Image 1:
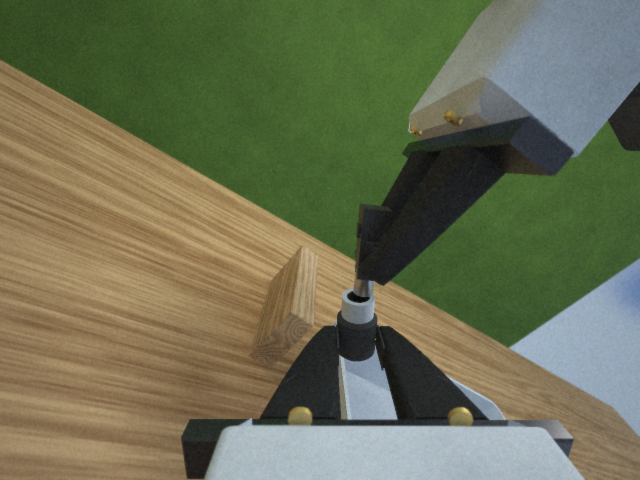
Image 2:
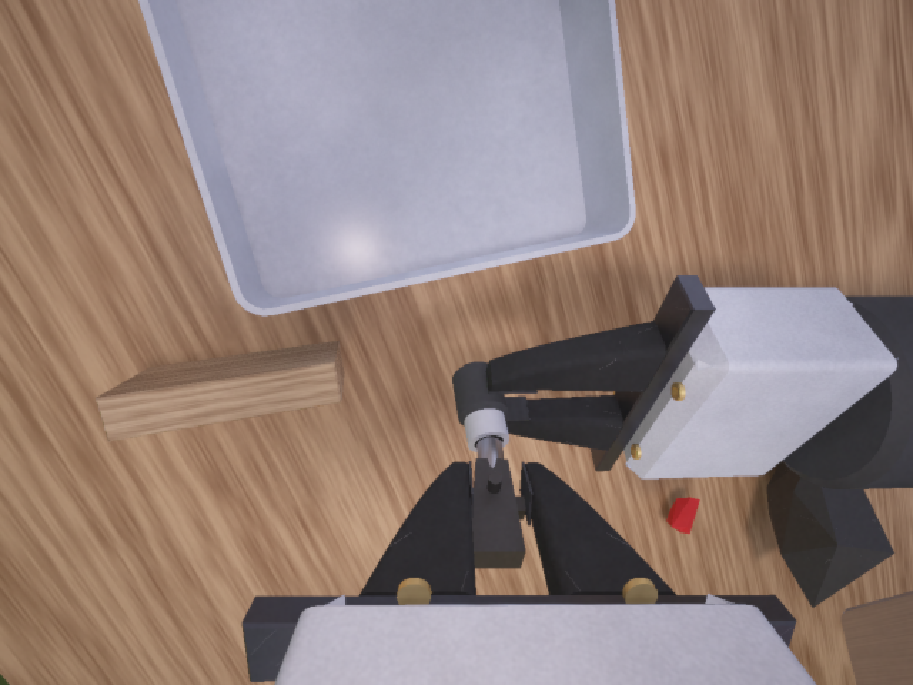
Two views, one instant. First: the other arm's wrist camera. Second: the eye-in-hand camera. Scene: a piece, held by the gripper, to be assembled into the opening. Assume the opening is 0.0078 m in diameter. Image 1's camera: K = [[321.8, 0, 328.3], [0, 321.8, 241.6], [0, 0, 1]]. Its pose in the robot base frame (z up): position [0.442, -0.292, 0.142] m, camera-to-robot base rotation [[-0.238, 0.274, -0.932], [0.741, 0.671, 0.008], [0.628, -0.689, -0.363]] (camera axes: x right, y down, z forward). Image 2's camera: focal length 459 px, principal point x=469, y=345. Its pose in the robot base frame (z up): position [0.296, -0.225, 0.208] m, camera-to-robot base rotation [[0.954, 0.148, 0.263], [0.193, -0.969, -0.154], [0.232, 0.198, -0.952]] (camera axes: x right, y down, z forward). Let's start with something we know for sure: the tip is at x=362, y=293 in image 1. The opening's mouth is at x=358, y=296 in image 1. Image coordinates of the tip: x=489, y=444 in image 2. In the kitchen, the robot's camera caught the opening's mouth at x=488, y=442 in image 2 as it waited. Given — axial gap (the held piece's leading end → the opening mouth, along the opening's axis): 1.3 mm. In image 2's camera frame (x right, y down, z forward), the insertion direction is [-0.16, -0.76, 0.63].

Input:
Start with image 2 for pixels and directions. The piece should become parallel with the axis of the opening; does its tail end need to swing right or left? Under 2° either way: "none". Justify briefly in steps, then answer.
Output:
Tip at x=489, y=444
30 mm back along its center line: x=496, y=557
If it were straight, that would be at x=513, y=560
The difference has a component of 16.3 px left
At about 4.37 px/mm, that's 16.3 / 4.37 = 3.7 mm
Its tail end leans asin(3.7 / 30) = 7° that way, so its tip points right
=> right
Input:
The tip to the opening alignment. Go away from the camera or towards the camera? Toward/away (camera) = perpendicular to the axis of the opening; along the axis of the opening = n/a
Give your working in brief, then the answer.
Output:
Image 2: tip at x=489, y=444, opening at x=488, y=442
Image 1: tip at x=362, y=293, opening at x=358, y=296
Let g be the gap along the axis, d the offset away from image 2's camera, and s the offset to the right in image 2
s ≈ 0.1 mm
In image 2 it looks 0.5 mm out along the axis: 0.89 g + 0.45 d = 0.5
In image 1 it looks 1.4 mm across the axis (right is positive): -0.95 d + 0.3 s = 1.4
Solving: g = 1.3 mm, d = -1.4 mm
=> away
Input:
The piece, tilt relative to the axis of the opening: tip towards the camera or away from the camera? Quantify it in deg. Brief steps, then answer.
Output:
If it were straight, the piece would be seen about 64° from end-on
It's seen about 56° from end-on
Its tail end leans 64 - 56 = 8° towards the camera, so its tip points away from the camera
=> 8° away
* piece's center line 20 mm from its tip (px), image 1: x=371, y=238
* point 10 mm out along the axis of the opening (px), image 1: x=359, y=271
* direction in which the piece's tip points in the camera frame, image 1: [-0.12, 0.96, 0.24]
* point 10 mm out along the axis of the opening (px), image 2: x=495, y=476
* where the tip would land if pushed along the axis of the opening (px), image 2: x=488, y=440
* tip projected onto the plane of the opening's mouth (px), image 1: x=362, y=296
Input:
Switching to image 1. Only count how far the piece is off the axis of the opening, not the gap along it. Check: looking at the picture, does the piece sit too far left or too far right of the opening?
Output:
Too far right
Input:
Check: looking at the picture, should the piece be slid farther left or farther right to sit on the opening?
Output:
Farther left
